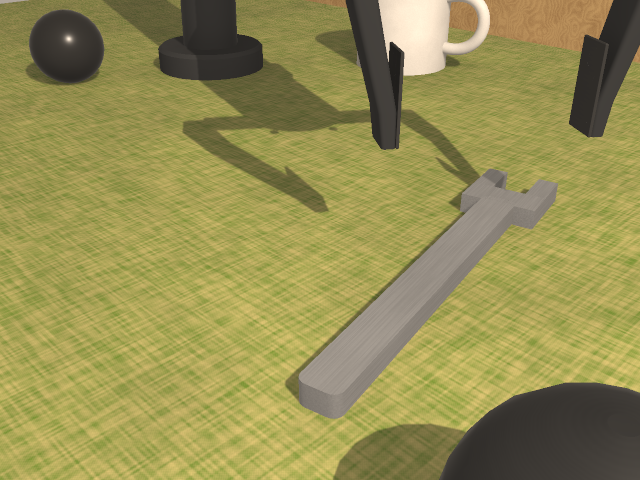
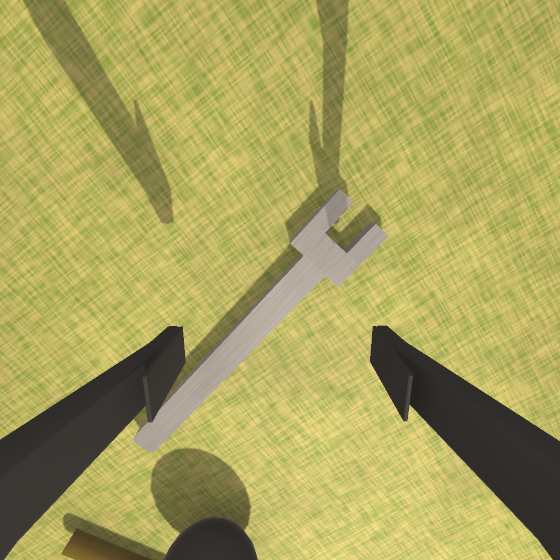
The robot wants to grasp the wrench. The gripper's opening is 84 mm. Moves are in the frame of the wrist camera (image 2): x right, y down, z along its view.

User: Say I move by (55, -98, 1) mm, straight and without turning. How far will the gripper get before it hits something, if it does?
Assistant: All the way
